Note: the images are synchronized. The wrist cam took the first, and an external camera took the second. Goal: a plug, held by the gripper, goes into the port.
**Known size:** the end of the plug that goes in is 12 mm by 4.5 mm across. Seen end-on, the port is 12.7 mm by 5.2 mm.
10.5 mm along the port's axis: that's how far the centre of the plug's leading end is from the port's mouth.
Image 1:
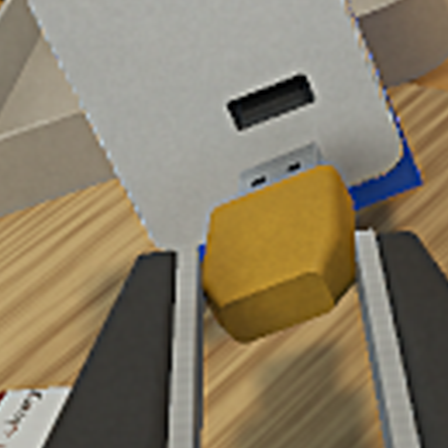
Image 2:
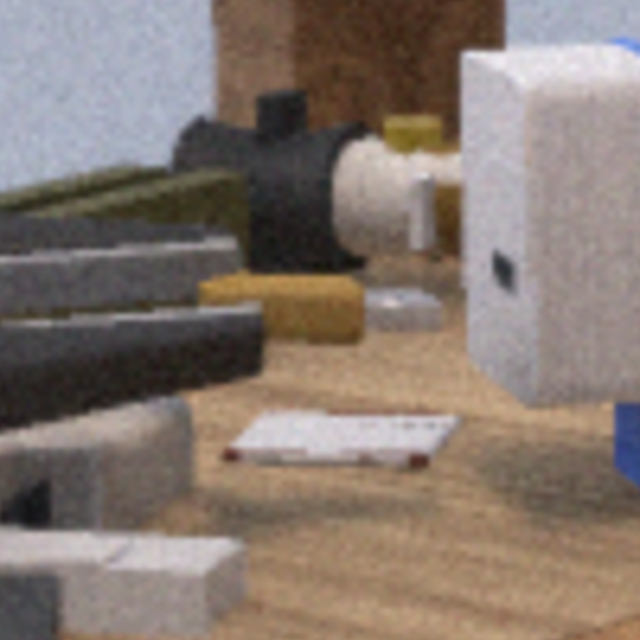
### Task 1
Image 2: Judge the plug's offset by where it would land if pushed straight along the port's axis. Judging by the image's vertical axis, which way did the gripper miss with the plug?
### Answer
Down

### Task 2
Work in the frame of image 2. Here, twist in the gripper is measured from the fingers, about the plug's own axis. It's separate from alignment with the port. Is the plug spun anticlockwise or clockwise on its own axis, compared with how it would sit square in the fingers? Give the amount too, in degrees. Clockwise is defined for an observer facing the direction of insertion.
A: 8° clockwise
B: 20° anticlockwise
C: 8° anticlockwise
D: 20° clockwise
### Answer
B

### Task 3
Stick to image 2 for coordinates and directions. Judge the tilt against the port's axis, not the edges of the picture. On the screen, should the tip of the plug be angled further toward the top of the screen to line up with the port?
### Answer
Yes

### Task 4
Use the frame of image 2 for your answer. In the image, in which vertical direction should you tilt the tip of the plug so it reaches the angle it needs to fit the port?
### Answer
Up

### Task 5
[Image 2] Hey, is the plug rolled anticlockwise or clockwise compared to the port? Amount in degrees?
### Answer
2° anticlockwise

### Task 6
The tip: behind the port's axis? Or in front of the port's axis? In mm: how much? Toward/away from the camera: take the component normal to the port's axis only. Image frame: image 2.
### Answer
2.1 mm behind

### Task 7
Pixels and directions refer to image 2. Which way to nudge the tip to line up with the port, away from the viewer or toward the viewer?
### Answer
Toward

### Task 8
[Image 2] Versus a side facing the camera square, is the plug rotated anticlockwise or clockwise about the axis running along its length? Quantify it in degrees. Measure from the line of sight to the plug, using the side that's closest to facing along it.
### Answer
Hard to tell from this view: probably between 20° clockwise and 18° anticlockwise. I'd look again from closer, or from another side.

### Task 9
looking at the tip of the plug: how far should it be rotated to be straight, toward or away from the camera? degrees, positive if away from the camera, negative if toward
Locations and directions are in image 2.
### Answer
+3°

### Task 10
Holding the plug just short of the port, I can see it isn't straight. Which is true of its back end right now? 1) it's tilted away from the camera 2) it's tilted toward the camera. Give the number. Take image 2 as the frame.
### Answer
1
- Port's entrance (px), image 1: (271, 102)
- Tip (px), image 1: (283, 169)
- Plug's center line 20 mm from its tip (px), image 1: (280, 240)
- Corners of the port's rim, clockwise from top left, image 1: (224, 103), (304, 71), (317, 100), (238, 132)
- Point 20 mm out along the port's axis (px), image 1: (280, 167)
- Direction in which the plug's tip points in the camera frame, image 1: [0.03, -0.32, 0.95]
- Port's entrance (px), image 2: (504, 272)
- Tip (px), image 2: (435, 312)
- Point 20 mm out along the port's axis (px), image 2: (374, 281)
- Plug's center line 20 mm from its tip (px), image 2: (304, 309)
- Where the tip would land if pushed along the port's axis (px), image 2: (503, 308)
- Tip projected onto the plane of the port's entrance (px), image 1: (278, 135)

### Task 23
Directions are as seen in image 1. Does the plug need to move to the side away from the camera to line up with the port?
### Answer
No
